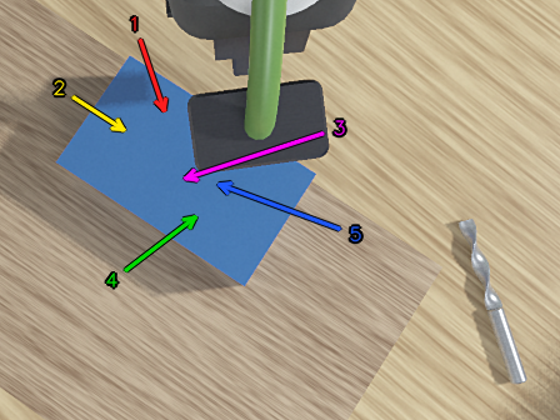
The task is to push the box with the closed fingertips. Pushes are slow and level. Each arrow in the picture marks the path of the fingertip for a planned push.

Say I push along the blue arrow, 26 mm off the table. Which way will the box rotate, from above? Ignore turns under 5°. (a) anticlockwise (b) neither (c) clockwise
b
